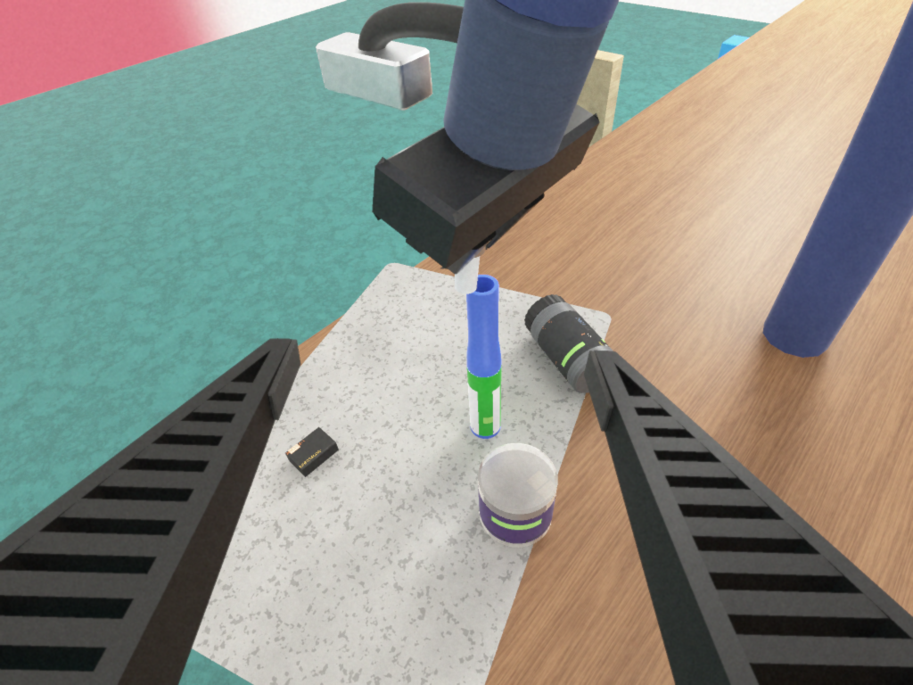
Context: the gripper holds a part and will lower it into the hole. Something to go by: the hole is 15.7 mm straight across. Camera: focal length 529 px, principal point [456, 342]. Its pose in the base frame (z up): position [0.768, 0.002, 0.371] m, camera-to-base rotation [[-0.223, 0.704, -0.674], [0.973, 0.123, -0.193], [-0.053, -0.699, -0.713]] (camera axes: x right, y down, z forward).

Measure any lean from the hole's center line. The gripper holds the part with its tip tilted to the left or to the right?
The tip is tilted to the left.
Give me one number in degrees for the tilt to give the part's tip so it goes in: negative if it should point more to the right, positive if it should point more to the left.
-5°
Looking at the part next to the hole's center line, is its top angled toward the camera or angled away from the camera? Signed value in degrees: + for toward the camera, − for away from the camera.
-3
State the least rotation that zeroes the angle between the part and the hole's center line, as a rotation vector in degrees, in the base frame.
[4, 4, 0]
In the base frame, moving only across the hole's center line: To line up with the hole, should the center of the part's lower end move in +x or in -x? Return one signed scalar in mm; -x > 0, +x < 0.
6.6
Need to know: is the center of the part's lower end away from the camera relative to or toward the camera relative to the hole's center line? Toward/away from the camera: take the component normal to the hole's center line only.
toward
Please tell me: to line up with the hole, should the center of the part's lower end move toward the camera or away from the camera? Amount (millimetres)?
away, 4.4 mm
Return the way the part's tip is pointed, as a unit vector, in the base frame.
[0.07, -0.07, -0.99]
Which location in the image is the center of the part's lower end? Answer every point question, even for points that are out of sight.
[465, 287]
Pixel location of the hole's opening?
[482, 284]
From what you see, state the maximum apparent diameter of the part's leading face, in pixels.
22 px
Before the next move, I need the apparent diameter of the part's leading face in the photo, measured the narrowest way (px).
13 px
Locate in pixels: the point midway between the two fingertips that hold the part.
[466, 253]
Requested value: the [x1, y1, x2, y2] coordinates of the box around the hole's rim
[469, 276, 494, 292]
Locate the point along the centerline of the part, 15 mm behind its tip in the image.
[466, 267]
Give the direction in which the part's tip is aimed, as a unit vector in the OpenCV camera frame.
[-0.03, 0.74, 0.68]
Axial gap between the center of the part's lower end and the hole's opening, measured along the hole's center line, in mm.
1.9 mm
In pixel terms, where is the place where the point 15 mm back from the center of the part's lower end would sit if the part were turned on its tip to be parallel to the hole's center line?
[464, 268]
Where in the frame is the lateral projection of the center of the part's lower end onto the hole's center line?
[482, 282]
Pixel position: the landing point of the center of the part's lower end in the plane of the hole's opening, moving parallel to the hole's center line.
[465, 289]
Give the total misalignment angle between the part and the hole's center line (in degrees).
6 degrees
